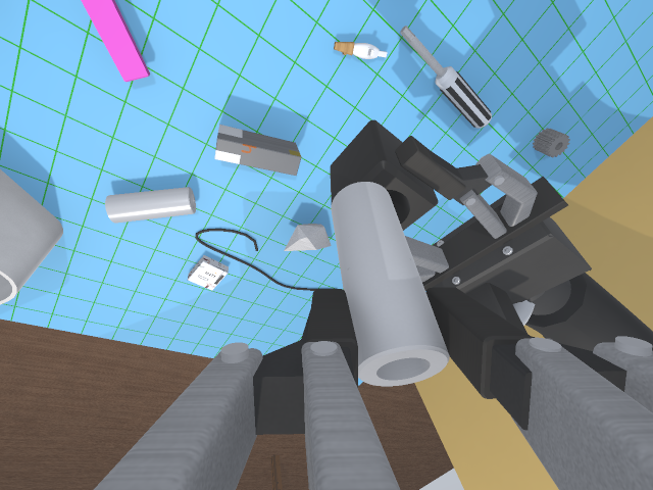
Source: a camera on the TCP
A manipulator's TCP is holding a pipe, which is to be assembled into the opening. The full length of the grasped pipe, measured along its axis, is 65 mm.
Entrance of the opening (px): (382, 211)
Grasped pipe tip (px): (360, 206)
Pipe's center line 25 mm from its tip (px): (373, 253)
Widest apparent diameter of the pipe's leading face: 61 px
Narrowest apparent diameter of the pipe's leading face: 46 px
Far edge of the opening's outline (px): (385, 230)
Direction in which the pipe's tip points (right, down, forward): [-0.09, -0.72, 0.69]
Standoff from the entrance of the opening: 14.2 mm
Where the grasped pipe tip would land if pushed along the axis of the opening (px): (358, 185)
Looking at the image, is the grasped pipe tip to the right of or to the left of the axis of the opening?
Left
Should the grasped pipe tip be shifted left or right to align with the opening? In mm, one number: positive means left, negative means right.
-8.7
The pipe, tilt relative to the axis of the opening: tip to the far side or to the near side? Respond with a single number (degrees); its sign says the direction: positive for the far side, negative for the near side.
-1
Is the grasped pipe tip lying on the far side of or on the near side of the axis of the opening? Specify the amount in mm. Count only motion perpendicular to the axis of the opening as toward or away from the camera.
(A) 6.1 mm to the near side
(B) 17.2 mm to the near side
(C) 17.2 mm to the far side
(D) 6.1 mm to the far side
B
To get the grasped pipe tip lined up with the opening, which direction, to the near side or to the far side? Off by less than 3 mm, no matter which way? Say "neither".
Far side
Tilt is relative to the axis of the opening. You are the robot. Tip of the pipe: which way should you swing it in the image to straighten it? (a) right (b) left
a
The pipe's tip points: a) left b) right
a
